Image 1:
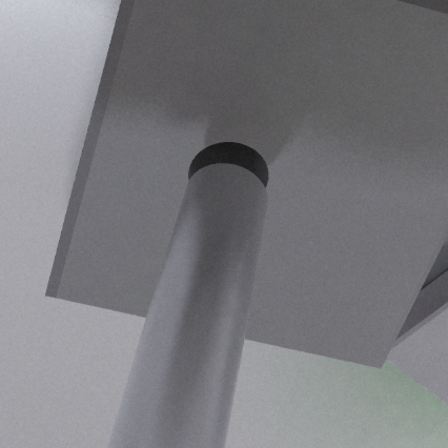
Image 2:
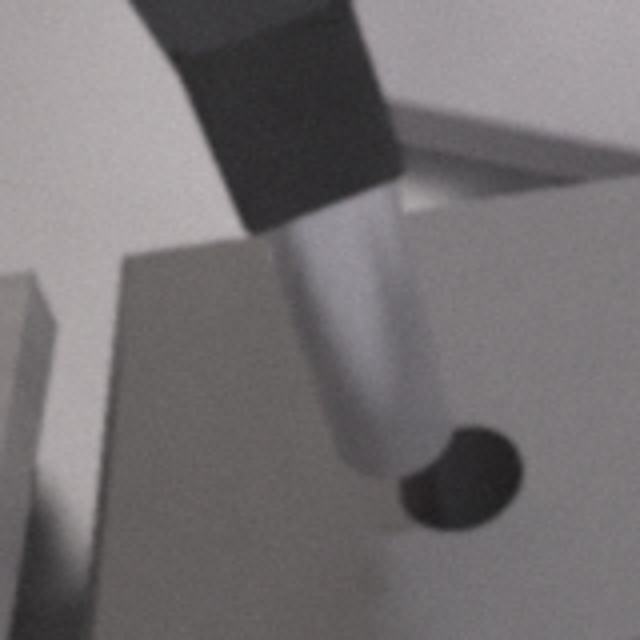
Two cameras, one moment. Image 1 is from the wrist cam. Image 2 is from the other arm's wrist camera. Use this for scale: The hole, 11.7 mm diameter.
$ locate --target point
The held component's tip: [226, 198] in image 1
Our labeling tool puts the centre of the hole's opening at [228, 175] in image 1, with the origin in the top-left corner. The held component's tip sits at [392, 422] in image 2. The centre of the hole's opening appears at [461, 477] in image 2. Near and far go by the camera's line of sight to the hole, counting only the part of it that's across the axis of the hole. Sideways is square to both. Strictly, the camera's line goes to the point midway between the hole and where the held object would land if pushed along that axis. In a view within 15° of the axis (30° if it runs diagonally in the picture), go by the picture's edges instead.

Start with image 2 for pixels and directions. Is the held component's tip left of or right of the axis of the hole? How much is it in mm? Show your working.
Tip at [392, 422], hole at [461, 477]
Gap along the axis ≈ 11.4 mm
Pushed straight in, it lands at [417, 498]
Its miss has a component of 47.9 px left
Scale that way ≈ 11.17 px/mm
Offset = 47.9 / 11.17 = 4.3 mm
So: Left, 4.3 mm
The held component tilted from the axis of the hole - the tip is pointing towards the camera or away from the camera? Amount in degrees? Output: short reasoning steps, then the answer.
If it were straight, the held component would be seen about 39° from end-on
It's seen about 31° from end-on
Its rear end leans 39 - 31 = 8° towards the camera, so its tip points away from the camera
So: Away, 8 deg
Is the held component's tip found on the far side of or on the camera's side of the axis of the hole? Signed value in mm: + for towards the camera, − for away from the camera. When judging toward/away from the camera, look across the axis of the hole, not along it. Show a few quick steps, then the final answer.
Image 2: tip at [392, 422], hole at [461, 477]
Image 1: tip at [226, 198], hole at [228, 175]
Let g be the gap along the axis, d the offset away from image 2's camera, and s the offset to the right in image 2
s ≈ -4.3 mm
In image 2 it looks 6.4 mm out along the axis: 0.6 g + 0.8 d + 0.01 s = 6.4
In image 1 it looks -0.2 mm across the axis (right is positive): 1.0 d - 0.06 s = -0.2
Solving: g = 11.3 mm, d = -0.5 mm
So: +0.5
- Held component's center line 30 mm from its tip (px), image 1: [185, 368]
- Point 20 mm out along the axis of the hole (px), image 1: [228, 266]
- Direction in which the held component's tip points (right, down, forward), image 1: [0.14, -0.47, 0.87]
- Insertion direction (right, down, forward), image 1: [0.00, -0.47, 0.88]
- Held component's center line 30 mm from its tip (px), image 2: [336, 232]
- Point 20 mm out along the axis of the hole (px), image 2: [420, 341]
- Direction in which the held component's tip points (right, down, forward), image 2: [0.02, 0.65, 0.76]
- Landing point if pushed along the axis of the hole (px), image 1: [226, 150]
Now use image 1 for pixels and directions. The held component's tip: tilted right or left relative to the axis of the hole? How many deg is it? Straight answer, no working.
Right, 8 deg
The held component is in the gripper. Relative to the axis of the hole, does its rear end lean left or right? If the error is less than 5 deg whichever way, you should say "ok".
Left
